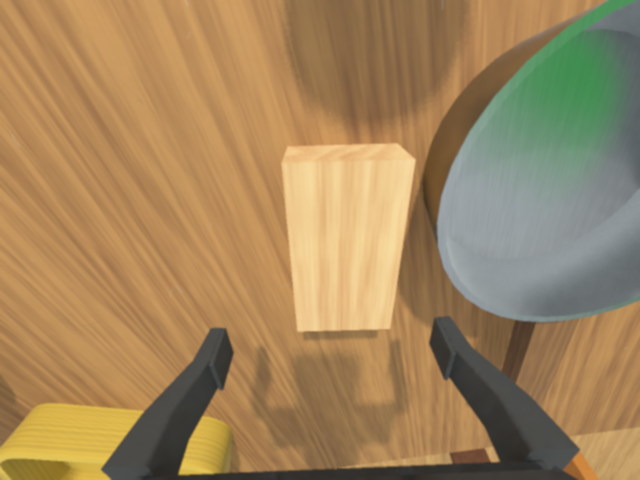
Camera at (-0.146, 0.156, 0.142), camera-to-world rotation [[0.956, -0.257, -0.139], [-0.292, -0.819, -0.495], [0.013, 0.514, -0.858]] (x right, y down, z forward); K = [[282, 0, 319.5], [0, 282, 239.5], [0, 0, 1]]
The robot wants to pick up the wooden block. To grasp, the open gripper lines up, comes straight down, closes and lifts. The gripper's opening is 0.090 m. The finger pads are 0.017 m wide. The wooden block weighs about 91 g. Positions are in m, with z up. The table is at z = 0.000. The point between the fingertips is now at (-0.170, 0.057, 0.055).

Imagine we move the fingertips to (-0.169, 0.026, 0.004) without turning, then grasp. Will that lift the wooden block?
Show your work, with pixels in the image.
Open fingertips: (274, 307) and (411, 300)
Their height above the table: 0.004 m
Way in: clear.
The fingers overlap it by 0.025 m from their tips.
Width at the pads: 0.053 m
Once gripped, the pads press on it head-on.
Weight: about 91 g
Center of mass: (343, 245), 0.048 m horizontally from the middle of where it's gripped
The pads can hold that.
Answer: Yes
